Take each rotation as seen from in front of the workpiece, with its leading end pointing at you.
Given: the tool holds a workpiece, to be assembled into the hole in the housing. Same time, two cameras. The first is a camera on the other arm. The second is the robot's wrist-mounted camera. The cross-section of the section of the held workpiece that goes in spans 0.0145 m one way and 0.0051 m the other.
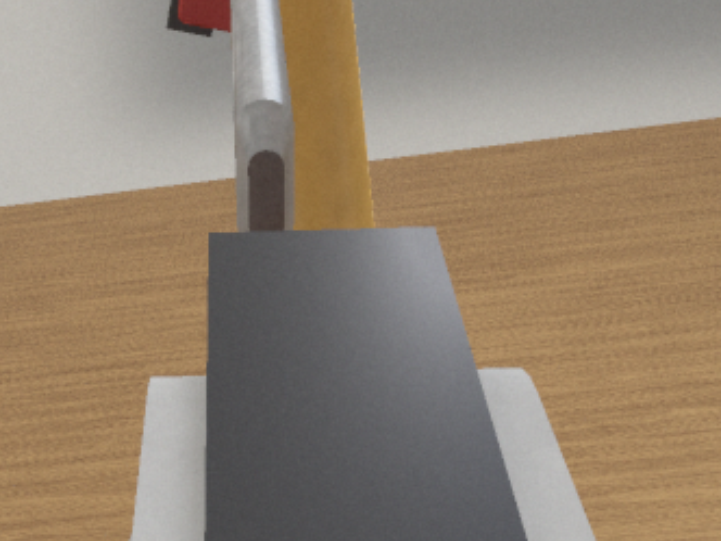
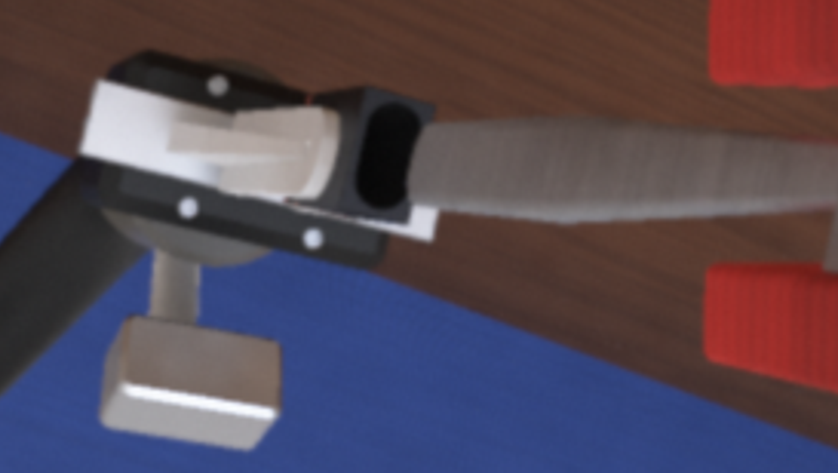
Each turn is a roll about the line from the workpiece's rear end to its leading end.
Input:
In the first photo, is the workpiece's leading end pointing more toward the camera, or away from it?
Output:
toward
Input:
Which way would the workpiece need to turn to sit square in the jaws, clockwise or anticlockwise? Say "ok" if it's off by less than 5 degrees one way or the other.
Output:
clockwise
